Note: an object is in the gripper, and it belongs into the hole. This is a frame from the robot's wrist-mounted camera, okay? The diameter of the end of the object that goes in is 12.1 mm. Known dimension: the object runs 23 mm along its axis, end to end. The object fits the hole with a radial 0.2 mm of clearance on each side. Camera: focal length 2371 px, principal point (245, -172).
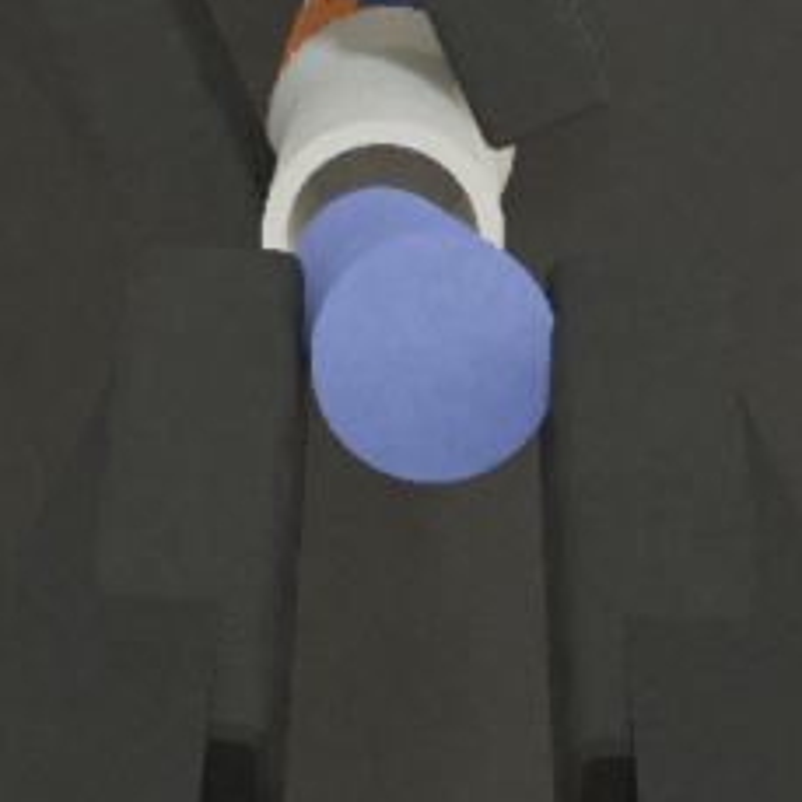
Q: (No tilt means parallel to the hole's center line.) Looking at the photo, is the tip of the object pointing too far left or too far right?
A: It's pointing too far left.

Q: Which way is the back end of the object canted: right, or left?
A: It's canted right.

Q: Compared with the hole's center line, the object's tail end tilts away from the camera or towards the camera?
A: towards

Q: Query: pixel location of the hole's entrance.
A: (382, 238)

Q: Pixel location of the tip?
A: (379, 279)

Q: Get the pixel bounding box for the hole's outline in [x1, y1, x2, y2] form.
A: [286, 143, 479, 332]

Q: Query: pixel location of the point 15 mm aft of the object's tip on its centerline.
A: (414, 327)

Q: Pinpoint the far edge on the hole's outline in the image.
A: (375, 332)

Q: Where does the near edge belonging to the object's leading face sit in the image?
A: (385, 187)

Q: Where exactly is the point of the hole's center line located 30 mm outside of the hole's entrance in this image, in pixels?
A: (370, 397)

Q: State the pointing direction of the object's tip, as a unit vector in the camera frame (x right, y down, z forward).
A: [-0.07, 0.01, 1.00]

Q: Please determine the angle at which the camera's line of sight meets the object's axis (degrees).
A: 12.2

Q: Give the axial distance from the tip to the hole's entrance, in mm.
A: 9

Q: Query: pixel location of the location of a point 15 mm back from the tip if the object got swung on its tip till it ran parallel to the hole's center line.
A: (373, 360)

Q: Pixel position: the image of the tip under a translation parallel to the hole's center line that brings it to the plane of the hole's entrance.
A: (383, 238)
